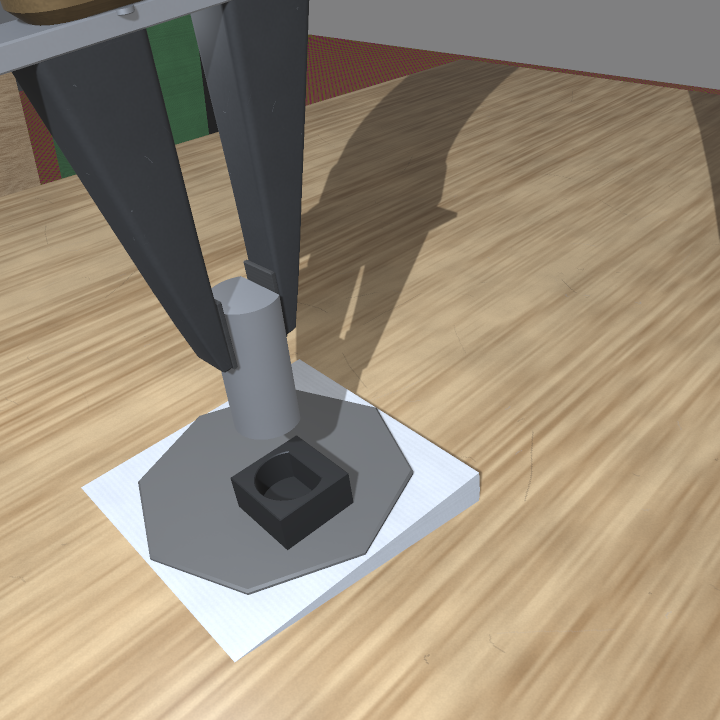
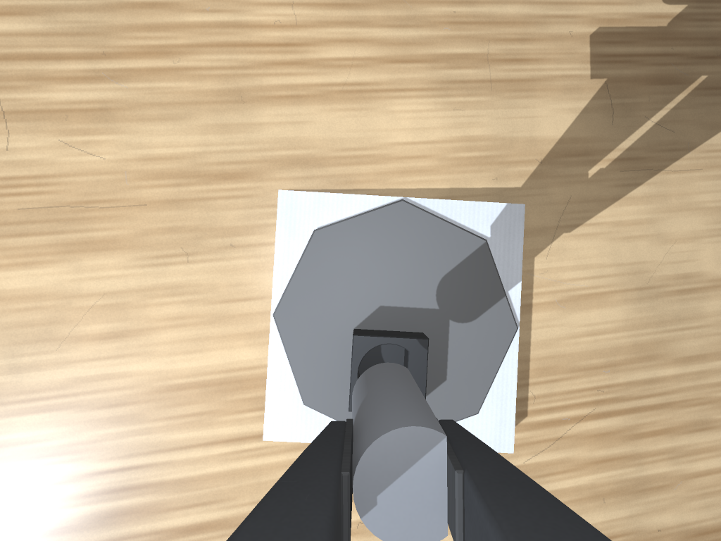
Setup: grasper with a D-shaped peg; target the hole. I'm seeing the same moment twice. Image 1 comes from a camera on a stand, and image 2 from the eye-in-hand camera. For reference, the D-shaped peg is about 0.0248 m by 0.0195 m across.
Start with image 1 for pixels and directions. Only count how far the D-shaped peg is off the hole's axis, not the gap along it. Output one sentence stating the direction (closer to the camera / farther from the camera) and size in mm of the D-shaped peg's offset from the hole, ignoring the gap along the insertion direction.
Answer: The D-shaped peg is 1 mm closer to the camera.
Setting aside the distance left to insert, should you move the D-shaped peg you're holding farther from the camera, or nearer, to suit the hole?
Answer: Farther
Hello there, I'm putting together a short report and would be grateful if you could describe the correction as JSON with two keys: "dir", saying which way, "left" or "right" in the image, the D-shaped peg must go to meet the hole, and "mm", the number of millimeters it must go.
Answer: {"dir": "right", "mm": 2}
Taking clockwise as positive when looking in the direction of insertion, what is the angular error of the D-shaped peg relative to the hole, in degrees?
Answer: -3.5°
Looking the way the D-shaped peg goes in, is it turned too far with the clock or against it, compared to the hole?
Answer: Against it
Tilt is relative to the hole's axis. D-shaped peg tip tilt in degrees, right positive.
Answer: -1.8
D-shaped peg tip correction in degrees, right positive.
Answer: 1.8
